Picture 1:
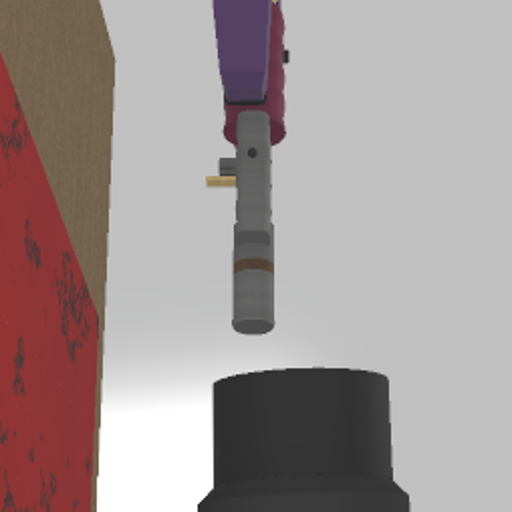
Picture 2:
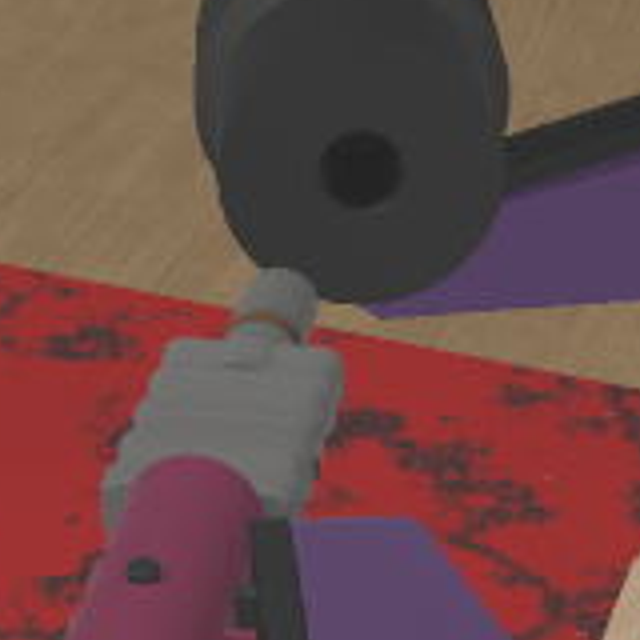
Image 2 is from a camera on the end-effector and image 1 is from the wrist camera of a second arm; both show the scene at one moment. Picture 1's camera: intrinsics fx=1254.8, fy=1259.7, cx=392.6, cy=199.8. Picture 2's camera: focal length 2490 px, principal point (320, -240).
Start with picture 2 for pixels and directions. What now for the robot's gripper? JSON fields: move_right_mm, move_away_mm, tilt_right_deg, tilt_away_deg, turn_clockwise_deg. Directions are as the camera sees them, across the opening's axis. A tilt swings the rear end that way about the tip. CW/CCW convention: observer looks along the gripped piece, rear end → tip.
{"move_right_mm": 5.3, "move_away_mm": -4.5, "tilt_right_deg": 11, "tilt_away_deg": 1, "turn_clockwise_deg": 0}
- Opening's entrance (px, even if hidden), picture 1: (301, 383)
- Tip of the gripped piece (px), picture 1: (253, 327)
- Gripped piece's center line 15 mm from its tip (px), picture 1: (254, 200)
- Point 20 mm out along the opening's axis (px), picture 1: (296, 189)
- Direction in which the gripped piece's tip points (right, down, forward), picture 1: [0.05, 0.88, -0.48]
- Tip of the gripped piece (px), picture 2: (281, 301)
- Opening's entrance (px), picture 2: (361, 172)
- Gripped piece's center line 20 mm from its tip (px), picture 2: (210, 481)
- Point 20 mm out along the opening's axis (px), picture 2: (381, 331)
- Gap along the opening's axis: 6.8 mm
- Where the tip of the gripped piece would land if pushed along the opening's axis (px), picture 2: (279, 248)
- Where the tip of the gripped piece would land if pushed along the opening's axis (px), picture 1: (254, 392)
